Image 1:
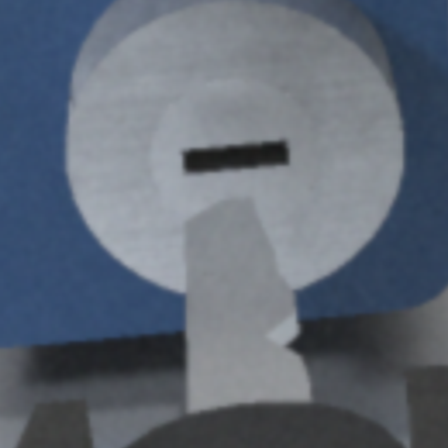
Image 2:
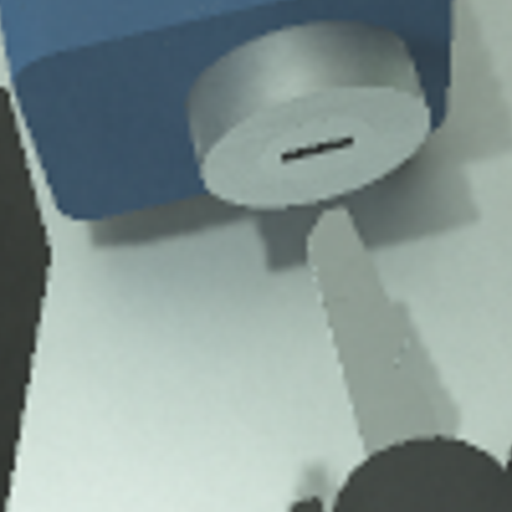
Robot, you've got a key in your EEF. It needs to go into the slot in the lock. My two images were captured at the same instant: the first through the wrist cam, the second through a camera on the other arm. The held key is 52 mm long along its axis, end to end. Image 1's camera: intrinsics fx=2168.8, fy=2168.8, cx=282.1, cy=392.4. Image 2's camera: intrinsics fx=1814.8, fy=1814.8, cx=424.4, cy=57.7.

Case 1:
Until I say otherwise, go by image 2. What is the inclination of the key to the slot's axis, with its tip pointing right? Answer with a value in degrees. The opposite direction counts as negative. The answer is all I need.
0

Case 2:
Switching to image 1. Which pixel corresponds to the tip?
(237, 208)

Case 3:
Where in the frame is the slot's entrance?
(235, 157)

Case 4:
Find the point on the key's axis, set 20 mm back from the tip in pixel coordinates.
(246, 342)

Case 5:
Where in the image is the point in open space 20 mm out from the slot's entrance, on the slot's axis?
(243, 280)

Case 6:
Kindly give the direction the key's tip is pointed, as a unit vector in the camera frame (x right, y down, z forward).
[-0.05, -0.57, 0.82]

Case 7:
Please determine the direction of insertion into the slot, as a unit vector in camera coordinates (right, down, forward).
[-0.05, -0.57, 0.82]

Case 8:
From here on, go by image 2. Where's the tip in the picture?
(335, 212)

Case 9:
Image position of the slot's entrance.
(317, 149)

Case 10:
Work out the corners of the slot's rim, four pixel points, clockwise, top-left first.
(280, 153), (353, 135), (353, 144), (281, 162)

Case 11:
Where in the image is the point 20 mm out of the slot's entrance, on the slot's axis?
(359, 295)

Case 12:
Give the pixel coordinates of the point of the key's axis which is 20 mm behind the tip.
(379, 364)

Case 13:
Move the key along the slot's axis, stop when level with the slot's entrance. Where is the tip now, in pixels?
(316, 149)

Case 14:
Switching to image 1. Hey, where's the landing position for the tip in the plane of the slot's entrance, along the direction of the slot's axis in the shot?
(234, 157)
